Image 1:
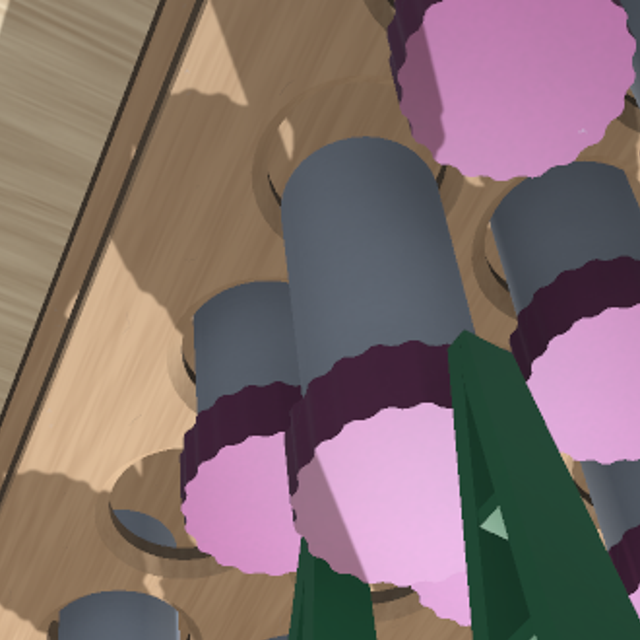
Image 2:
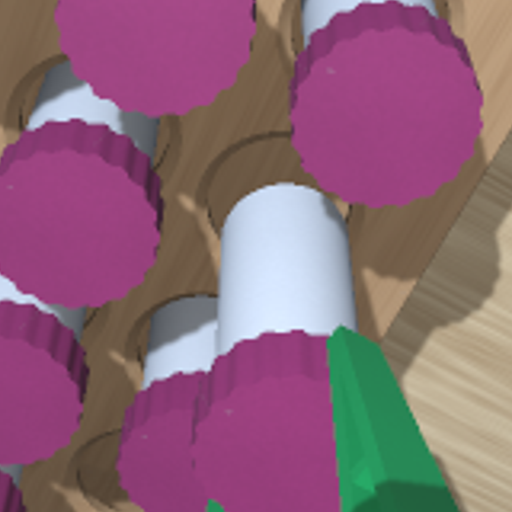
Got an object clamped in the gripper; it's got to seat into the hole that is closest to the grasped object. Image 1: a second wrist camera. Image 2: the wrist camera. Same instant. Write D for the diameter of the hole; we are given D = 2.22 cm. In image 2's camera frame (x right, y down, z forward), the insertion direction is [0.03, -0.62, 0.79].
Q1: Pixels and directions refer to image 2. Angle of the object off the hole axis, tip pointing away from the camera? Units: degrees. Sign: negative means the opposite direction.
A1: 0

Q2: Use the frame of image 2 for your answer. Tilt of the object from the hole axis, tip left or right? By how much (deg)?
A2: 0°

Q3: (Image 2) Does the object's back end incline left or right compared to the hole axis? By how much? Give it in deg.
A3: 0°
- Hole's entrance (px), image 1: (359, 173)
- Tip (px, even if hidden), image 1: (359, 202)
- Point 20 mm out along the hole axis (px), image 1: (377, 267)
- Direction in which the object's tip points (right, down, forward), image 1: [-0.08, -0.67, 0.74]
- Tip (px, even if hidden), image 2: (284, 238)
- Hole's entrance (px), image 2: (279, 211)
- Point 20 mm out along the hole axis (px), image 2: (280, 279)
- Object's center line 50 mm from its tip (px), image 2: (290, 449)
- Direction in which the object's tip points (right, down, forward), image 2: [0.03, -0.62, 0.79]
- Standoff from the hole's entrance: 7.3 mm
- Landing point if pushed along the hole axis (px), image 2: (284, 214)
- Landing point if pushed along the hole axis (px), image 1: (353, 169)

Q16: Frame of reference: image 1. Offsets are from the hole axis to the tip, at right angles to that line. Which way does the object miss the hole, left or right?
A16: left

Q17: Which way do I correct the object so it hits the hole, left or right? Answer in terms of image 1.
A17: right
